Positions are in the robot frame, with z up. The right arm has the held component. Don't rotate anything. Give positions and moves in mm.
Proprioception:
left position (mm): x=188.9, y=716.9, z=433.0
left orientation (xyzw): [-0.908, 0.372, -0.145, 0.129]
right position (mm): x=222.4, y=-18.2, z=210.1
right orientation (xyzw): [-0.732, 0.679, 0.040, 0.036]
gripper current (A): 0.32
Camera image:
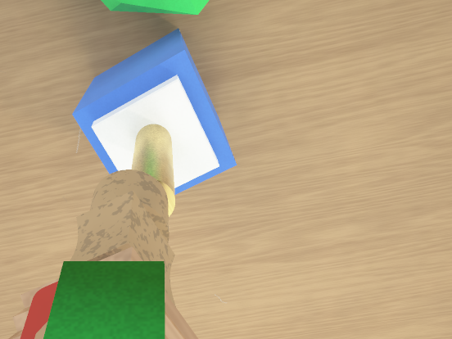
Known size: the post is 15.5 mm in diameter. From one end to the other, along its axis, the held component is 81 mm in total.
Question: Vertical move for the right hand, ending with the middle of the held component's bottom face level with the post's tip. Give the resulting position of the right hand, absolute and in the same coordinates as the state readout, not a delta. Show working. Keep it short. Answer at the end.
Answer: Now at x=222.4, y=-18.2, z=210.1
Move by x=0.0, y=0.0, z=-1.3
x: 222.4 + 0.0 = 222.4
y: -18.2 + 0.0 = -18.2
z: 210.1 - 1.3 = 208.8
=> x=222.4, y=-18.2, z=208.8
